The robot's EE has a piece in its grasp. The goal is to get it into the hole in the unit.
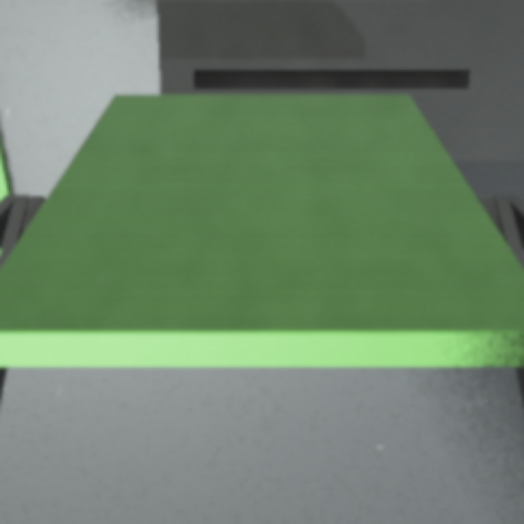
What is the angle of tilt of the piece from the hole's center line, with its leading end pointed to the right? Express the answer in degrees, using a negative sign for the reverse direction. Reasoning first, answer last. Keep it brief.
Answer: Leading end at (261, 104)
50 mm back along its center line: (261, 199)
If it were straight, that would be at (261, 199)
The difference has a component of 0.0 px to the left
At about 6.8 px/mm, that's 0.0 / 6.8 = 0.0 mm
Its tail end leans asin(0.0 / 50) = 0° that way
Answer: 0
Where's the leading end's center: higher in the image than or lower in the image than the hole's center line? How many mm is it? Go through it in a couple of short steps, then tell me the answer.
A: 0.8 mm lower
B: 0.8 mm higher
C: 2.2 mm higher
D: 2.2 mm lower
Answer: Leading end at (261, 104), hole at (331, 79)
Gap along the axis ≈ 12.3 mm
Pushed straight in, it lands at (261, 88)
Its miss has a component of 9.5 px toward the bottom of the picture
Scale that way ≈ 4.37 px/mm
Offset = 9.5 / 4.37 = 2.2 mm
Answer: D
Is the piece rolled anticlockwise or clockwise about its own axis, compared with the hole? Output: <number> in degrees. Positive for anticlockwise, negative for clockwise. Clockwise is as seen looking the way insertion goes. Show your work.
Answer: Across its leading end, its midline runs from (115, 104) to (408, 104)
Matched to the hole, that would run from (115, 104) to (408, 104)
So it's rolled about 0°
Answer: 0
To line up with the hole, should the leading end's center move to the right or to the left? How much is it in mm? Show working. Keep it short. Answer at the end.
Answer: Leading end at (261, 104), hole at (331, 79)
Gap along the axis ≈ 12.3 mm
Pushed straight in, it lands at (261, 88)
Its miss has a component of 69.9 px to the left
Scale that way ≈ 4.52 px/mm
Offset = 69.9 / 4.52 = 15.5 mm
Answer: 15.5 mm right
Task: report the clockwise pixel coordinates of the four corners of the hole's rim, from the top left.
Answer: (193, 69), (470, 69), (468, 89), (194, 89)
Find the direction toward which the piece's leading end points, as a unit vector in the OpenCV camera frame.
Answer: [0.00, -0.29, 0.96]
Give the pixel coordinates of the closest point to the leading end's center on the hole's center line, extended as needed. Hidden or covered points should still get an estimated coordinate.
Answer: (336, 94)
